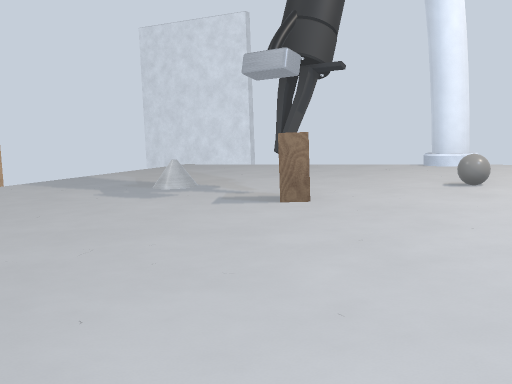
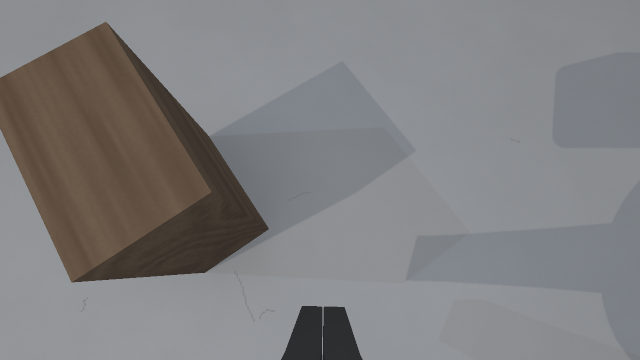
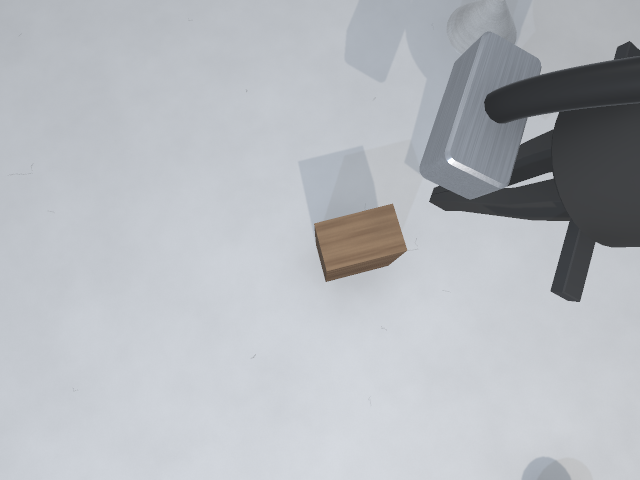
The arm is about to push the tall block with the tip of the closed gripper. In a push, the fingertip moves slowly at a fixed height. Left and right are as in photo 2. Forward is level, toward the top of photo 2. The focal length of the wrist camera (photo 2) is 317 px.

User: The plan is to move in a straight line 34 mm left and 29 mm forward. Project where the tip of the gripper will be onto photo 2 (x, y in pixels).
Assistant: (199, 217)

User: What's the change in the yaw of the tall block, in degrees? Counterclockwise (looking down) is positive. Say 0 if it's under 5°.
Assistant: 0

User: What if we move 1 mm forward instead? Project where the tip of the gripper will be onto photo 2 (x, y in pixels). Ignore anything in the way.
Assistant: (322, 331)
